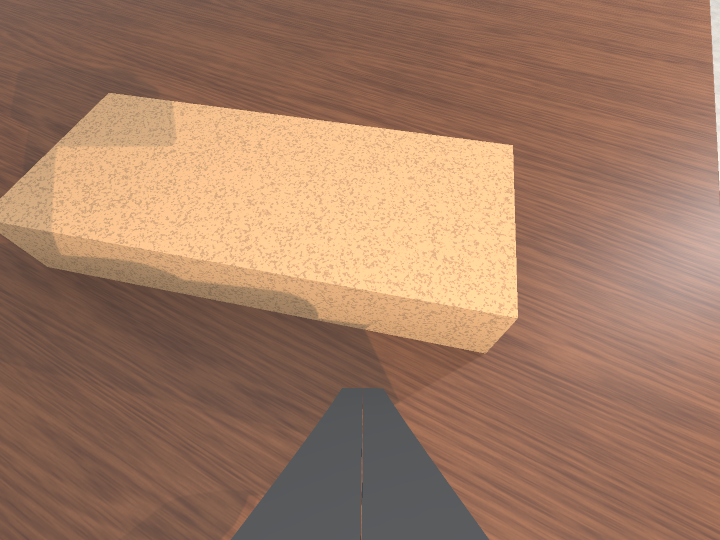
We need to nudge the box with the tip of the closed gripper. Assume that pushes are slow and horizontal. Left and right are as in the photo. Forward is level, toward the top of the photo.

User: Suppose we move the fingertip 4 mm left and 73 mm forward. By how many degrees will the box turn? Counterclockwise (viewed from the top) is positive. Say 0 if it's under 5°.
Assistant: 18
